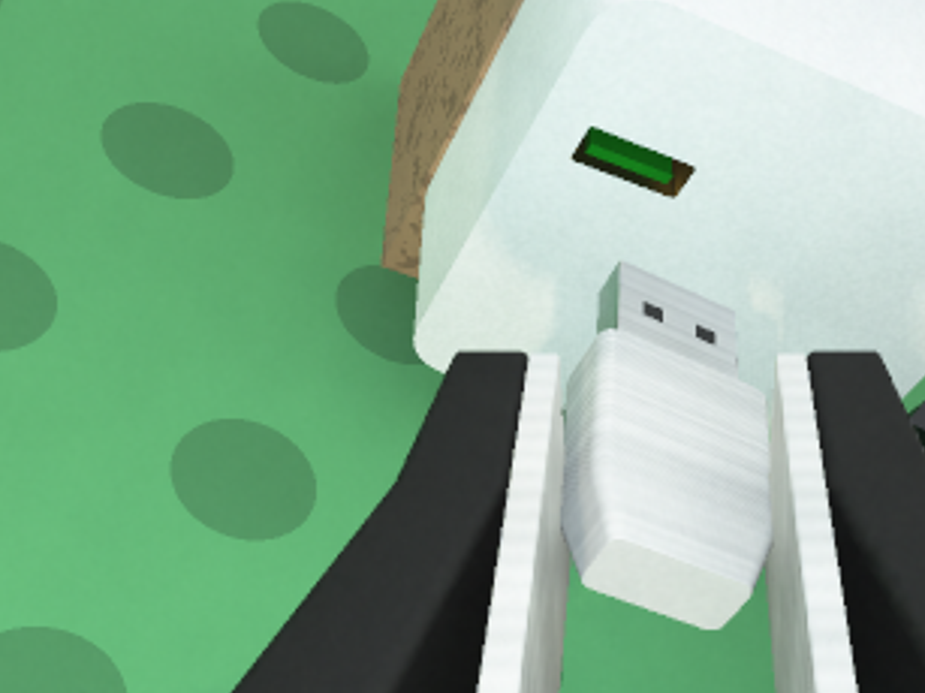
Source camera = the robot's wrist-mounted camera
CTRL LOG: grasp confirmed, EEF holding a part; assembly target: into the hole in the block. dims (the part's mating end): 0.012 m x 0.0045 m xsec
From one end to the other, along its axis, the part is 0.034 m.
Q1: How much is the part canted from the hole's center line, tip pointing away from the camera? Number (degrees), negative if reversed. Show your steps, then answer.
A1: If it were straight, the part would be seen about 47° from end-on
It's seen about 37° from end-on
Its rear end leans 47 - 37 = 10° towards the camera, so its tip points away from the camera
Answer: 10
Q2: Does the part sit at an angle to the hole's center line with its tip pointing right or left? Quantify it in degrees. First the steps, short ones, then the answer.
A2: Tip at (667, 301)
30 mm back along its center line: (667, 543)
If it were straight, that would be at (682, 579)
The difference has a component of 14.3 px left
At about 12.87 px/mm, that's 14.3 / 12.87 = 1.1 mm
Its rear end leans asin(1.1 / 30) = 2° that way, so its tip points right
Answer: 2 degrees right
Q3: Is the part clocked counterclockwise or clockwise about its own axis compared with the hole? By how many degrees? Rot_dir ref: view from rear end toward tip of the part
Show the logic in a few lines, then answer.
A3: Across its tip, its midline runs from (608, 275) to (723, 326)
Matched to the hole, that would run from (608, 276) to (724, 326)
So it's rolled about 1° clockwise
Answer: 1 degree clockwise
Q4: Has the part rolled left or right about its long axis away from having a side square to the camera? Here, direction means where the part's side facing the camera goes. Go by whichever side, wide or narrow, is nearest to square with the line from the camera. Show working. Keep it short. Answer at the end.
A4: Across its tip, its midline runs from (608, 275) to (723, 326)
Square to the camera, that would run from (601, 301) to (732, 301)
So it's rolled about 29° right
Answer: right
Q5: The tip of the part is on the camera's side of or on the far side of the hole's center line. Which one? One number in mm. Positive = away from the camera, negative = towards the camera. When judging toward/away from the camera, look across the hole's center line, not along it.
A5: -4.8
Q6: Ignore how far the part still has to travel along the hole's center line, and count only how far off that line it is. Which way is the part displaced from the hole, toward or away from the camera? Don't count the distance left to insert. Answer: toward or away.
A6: toward
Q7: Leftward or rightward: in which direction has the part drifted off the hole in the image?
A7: Rightward
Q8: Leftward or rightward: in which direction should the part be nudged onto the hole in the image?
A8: Leftward
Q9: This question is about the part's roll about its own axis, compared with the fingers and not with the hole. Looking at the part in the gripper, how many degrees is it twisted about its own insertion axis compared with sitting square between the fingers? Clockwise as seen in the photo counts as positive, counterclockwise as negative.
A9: 29°
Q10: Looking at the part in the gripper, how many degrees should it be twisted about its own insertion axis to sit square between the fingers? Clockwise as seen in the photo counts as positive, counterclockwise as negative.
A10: -29°
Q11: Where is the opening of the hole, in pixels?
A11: (633, 163)
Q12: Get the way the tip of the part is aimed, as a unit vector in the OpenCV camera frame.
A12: [0.00, -0.72, 0.69]
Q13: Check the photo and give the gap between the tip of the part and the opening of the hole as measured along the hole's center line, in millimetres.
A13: 24.3
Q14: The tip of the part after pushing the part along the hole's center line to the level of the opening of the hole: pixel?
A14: (657, 125)
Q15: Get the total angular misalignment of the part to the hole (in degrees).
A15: 9
